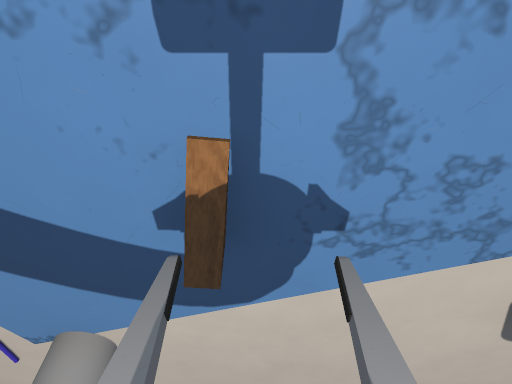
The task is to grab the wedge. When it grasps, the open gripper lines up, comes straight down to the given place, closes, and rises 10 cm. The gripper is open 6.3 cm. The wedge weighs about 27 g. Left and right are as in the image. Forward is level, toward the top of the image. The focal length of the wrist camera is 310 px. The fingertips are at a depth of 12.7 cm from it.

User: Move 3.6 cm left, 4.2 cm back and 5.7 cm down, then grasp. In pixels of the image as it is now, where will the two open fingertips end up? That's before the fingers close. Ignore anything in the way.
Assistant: (153, 225) and (251, 225)

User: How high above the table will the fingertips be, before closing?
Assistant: 1.4 cm

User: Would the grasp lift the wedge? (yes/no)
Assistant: yes

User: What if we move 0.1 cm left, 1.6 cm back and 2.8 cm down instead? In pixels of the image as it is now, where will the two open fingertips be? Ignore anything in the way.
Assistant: (193, 232) and (316, 233)

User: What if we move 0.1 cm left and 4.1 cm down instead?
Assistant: (193, 193) and (317, 193)

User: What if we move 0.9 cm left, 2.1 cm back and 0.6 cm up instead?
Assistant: (166, 298) and (309, 299)

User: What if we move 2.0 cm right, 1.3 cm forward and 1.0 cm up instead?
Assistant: (225, 259) and (402, 260)

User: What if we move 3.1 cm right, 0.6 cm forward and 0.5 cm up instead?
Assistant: (258, 260) and (422, 261)

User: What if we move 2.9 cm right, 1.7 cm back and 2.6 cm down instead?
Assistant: (253, 237) and (377, 238)

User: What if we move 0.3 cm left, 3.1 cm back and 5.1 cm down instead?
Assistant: (200, 220) and (306, 221)

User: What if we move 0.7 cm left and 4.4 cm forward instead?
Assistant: (137, 173) and (336, 174)
